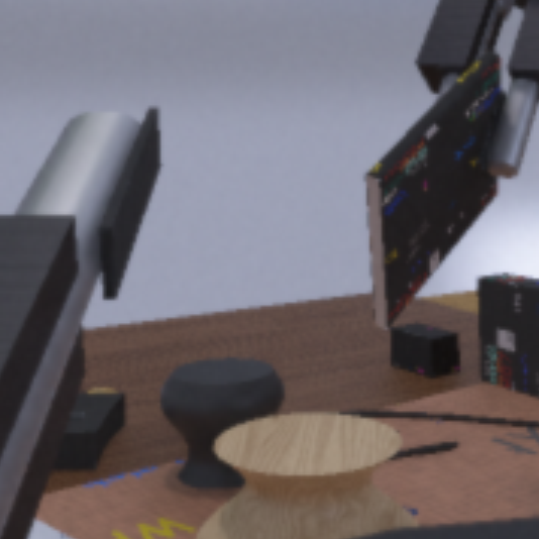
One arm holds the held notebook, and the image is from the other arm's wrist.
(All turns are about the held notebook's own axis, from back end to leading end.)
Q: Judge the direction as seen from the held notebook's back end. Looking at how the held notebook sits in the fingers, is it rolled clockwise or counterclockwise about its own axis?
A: Counterclockwise
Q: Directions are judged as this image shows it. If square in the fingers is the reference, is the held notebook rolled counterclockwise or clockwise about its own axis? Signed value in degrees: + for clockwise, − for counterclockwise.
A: 13
